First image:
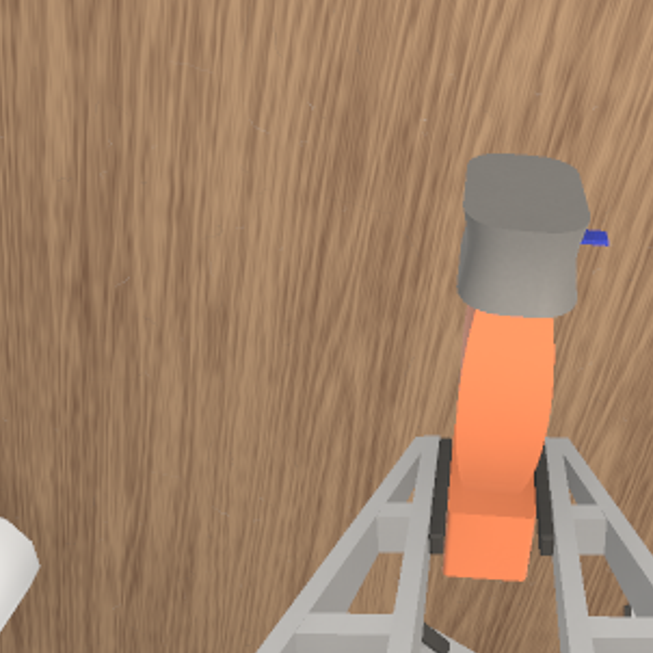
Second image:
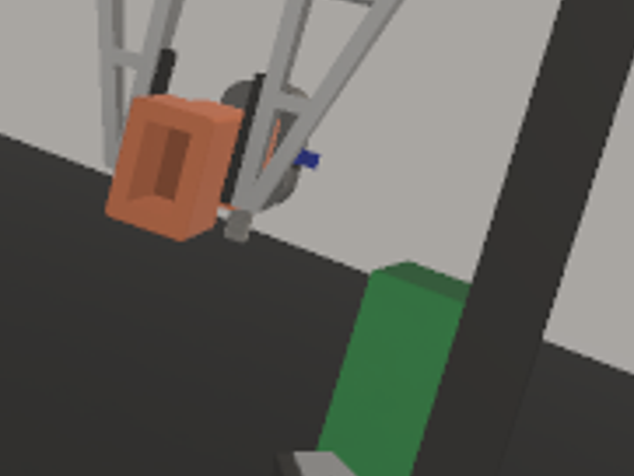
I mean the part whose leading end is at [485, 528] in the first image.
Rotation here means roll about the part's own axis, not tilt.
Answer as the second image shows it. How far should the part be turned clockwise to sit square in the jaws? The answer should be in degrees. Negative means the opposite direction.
0.2
